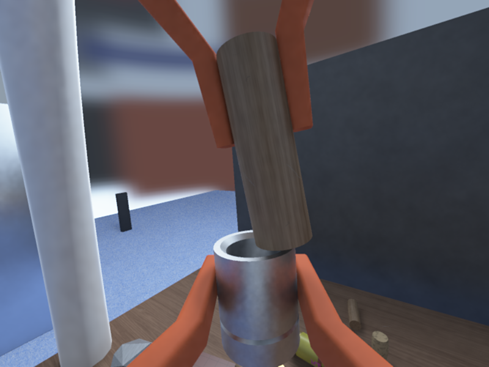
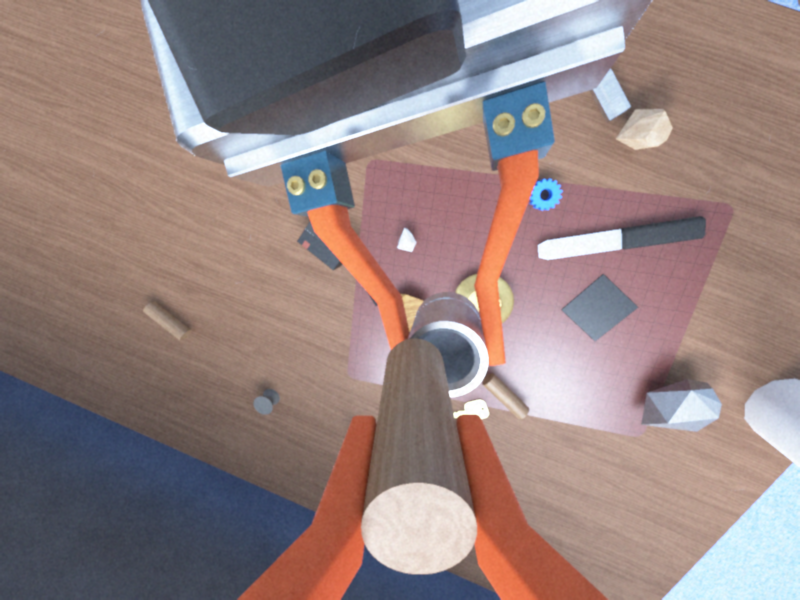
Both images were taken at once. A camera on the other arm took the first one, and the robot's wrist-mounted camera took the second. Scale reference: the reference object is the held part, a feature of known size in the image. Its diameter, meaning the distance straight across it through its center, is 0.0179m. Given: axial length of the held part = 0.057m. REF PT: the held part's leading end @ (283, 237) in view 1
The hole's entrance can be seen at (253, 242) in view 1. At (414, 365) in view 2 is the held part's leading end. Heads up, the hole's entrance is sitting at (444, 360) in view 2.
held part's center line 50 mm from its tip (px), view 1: (251, 77)
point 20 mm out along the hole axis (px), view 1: (249, 181)
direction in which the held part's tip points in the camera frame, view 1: [0.20, 0.97, 0.10]
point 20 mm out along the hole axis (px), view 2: (442, 396)
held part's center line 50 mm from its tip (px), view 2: (417, 492)
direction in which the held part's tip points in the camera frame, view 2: [0.03, -0.27, 0.96]
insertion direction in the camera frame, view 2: [0.15, -0.30, 0.94]
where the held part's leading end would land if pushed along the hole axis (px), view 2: (415, 363)
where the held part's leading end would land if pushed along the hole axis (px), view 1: (283, 241)

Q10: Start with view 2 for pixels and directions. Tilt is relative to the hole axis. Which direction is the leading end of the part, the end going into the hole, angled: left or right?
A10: left

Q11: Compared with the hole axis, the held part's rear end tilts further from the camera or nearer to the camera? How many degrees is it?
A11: nearer, 3°

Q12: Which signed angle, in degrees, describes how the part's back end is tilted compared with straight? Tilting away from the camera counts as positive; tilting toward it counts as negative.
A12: -3°

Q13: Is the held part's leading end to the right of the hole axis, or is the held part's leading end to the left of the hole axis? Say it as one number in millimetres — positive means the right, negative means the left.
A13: -9.0

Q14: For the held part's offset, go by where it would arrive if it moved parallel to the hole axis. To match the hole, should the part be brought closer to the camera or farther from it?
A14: Closer

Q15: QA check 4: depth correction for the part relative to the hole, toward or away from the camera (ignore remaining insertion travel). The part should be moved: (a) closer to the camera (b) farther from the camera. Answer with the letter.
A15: a

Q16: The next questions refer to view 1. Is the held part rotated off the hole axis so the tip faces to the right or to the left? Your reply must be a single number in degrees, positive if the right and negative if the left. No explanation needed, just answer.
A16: 8

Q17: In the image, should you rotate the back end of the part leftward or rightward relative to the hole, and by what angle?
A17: Rightward, 8°
